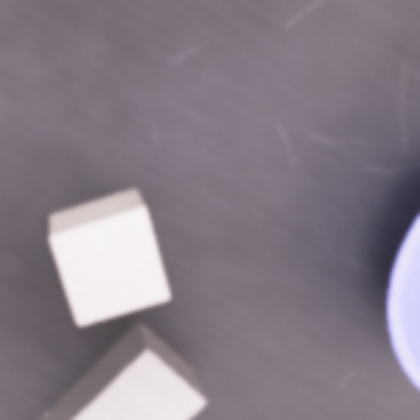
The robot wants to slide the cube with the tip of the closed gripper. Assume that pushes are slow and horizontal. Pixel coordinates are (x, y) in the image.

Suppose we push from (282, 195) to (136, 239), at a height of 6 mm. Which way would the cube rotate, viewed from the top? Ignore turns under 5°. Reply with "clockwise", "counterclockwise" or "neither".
neither

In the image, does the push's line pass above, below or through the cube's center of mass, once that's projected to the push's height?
Through it

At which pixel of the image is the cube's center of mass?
(107, 255)

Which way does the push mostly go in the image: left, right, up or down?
left
